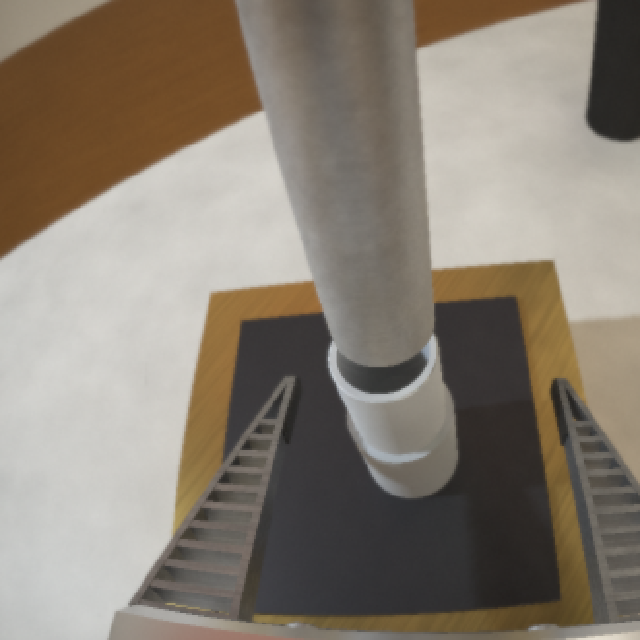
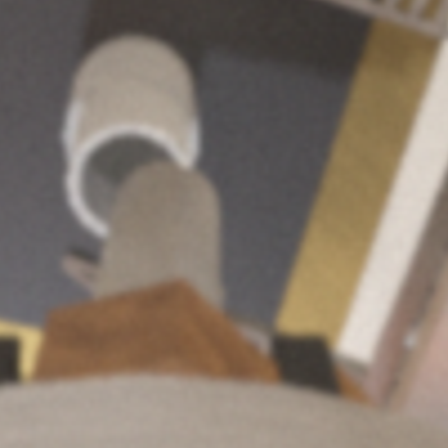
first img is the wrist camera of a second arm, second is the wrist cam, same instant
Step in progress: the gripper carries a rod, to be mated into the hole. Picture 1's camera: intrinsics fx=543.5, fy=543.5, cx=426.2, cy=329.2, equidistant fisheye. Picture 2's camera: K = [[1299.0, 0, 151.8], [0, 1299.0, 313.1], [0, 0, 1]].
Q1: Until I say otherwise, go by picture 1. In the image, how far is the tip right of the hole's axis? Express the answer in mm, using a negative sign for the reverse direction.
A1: 1.3

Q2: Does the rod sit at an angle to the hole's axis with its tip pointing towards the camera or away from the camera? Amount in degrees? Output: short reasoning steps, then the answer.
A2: If it were straight, the rod would be seen about 35° from end-on
It's seen about 38° from end-on
Its rear end leans 38 - 35 = 3° away from the camera, so its tip points towards the camera
So: 3° towards

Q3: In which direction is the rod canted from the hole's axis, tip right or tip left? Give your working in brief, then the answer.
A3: Tip at (382, 325)
50 mm back along its center line: (332, 43)
If it were straight, that would be at (316, 55)
The difference has a component of 18.6 px right
At about 9.54 px/mm, that's 18.6 / 9.54 = 1.9 mm
Its rear end leans asin(1.9 / 50) = 2° that way, so its tip points left
So: left

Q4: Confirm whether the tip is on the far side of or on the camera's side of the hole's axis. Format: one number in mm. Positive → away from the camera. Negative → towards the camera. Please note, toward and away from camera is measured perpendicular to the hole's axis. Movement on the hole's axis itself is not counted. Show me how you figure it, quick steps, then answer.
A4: Picture 1: tip at (382, 325), hole at (382, 351)
Picture 2: tip at (166, 210), hole at (130, 183)
Let g be the gap along the axis, d the offset away from picture 1's camera, and s the offset to the right in picture 1
s ≈ 1.3 mm
In picture 1 it looks 4.3 mm out along the axis: 0.54 g + 0.84 d - 0.01 s = 4.3
In picture 2 it looks 6.2 mm across the axis (right is positive): -1.0 d - 0.01 s = 6.2
Solving: g = 17.7 mm, d = -6.2 mm
So: -6.2

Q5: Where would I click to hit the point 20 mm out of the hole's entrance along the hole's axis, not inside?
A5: (365, 292)

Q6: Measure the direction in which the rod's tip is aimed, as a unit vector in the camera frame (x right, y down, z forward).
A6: [0.05, 0.59, 0.80]

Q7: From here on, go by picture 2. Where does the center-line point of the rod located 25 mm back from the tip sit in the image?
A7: (161, 259)

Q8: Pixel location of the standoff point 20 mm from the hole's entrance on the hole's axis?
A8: (129, 221)

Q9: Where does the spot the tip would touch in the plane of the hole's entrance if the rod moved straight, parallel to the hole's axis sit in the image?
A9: (164, 177)

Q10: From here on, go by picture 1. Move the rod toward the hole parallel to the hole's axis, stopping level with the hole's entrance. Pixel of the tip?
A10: (396, 375)

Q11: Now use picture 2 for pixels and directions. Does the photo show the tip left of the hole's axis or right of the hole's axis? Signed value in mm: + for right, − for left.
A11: 6.3
